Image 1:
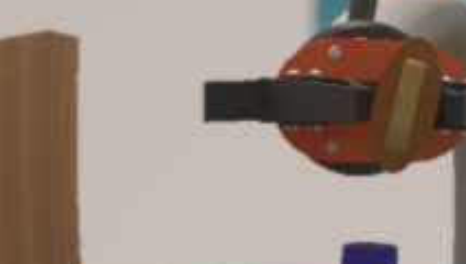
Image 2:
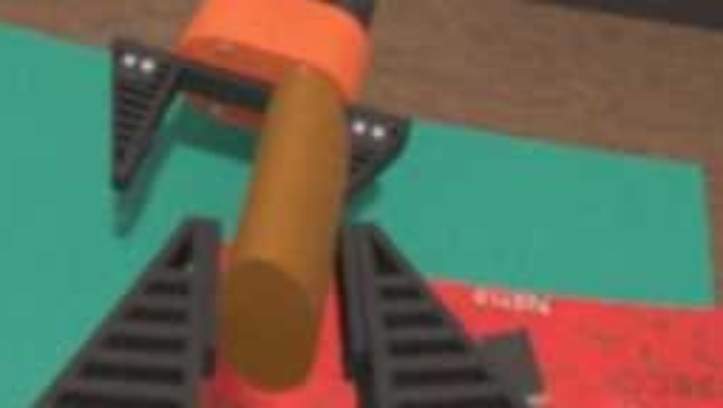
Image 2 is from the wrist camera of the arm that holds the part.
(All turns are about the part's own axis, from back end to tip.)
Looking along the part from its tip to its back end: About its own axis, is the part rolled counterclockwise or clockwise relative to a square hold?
clockwise

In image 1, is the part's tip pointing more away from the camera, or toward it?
toward

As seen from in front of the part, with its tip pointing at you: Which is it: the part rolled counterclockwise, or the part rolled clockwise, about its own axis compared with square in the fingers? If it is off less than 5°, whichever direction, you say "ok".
clockwise
